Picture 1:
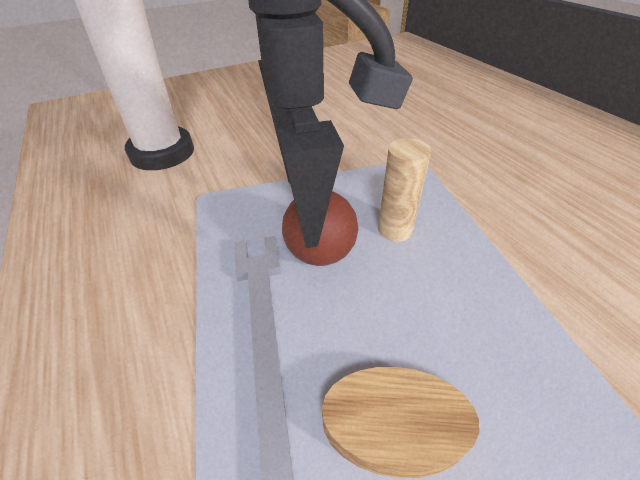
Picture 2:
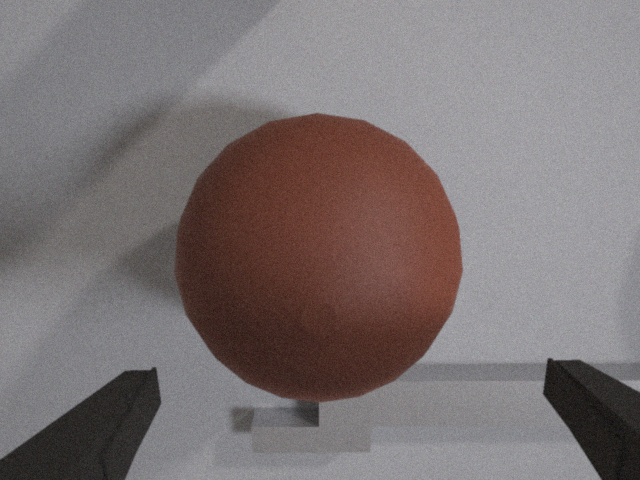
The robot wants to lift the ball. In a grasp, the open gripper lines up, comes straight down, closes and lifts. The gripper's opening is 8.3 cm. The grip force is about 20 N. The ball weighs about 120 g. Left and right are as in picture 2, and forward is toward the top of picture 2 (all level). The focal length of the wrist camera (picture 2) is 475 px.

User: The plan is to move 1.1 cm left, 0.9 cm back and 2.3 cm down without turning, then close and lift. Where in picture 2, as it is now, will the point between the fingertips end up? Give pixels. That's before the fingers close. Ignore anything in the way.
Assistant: (303, 358)

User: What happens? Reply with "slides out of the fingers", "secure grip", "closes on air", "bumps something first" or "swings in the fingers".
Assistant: slides out of the fingers

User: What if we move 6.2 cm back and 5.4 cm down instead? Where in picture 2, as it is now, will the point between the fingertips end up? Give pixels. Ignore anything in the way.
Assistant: (338, 441)

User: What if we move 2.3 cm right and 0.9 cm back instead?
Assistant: (457, 416)
